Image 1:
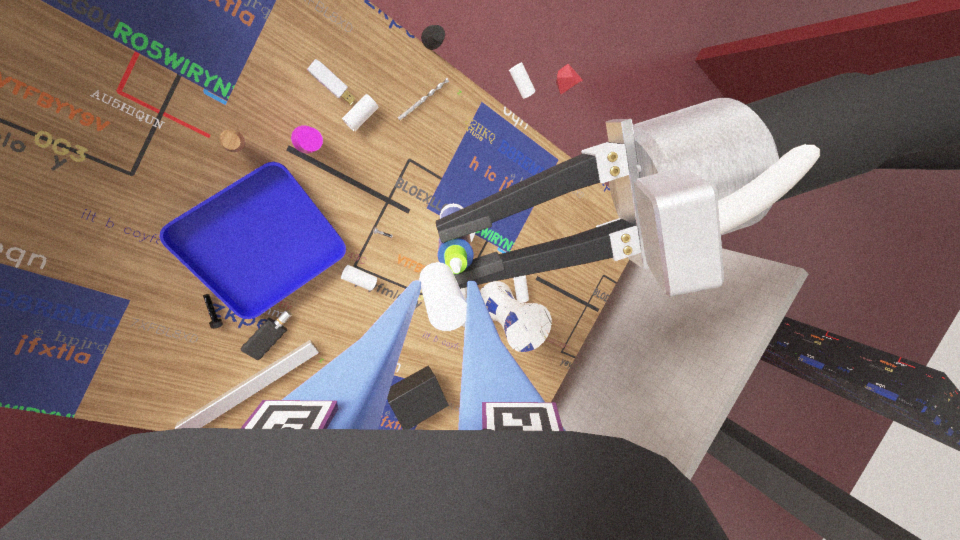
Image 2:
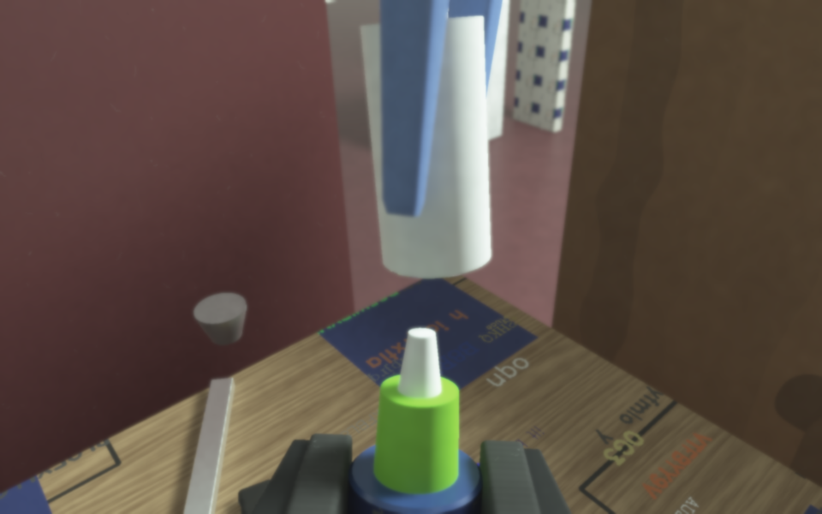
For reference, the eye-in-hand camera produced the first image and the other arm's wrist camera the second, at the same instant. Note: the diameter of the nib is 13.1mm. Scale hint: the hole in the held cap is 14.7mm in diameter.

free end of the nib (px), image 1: [456, 269]
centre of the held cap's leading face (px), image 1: [436, 278]
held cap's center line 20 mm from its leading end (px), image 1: [443, 296]
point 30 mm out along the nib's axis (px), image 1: [457, 292]
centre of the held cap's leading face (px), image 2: [436, 258]
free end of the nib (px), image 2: [421, 332]
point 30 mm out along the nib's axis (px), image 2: [431, 124]
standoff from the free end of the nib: 9 mm
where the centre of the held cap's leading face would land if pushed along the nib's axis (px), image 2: [433, 312]
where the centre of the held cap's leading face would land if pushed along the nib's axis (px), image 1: [437, 271]
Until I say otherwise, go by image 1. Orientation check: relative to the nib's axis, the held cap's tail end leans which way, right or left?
right
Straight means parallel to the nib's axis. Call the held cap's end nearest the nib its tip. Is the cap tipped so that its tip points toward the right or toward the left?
Its tip points toward the left.
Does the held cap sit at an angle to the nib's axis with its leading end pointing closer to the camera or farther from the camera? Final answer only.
closer
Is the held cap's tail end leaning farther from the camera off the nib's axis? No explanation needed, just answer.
yes
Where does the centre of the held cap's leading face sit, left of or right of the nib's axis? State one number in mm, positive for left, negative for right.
10
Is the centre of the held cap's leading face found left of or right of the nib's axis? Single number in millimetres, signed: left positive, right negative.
10
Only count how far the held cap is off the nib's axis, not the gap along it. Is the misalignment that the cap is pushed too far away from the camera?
Yes
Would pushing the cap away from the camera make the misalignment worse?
Yes
